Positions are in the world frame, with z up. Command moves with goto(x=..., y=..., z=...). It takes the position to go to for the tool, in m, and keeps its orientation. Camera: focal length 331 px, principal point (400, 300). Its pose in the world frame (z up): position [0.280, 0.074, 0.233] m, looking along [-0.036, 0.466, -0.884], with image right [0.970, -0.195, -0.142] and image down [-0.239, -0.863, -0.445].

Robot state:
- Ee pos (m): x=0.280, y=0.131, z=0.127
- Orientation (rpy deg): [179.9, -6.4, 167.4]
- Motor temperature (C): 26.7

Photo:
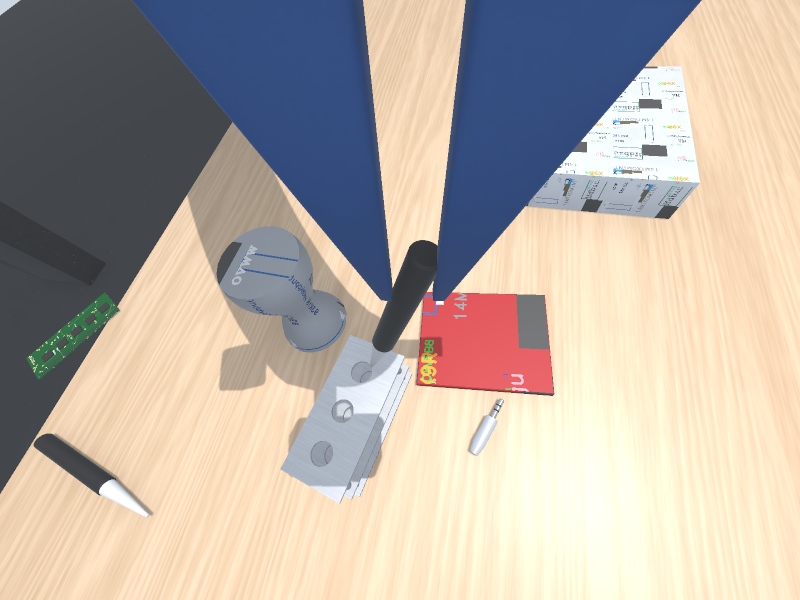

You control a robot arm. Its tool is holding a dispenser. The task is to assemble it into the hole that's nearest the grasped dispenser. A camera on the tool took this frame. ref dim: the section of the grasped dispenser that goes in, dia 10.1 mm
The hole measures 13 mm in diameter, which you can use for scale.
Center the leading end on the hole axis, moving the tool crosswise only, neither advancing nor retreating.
goto(x=0.273, y=0.129, z=0.127)
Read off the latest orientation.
[179.9, -6.4, 167.4]
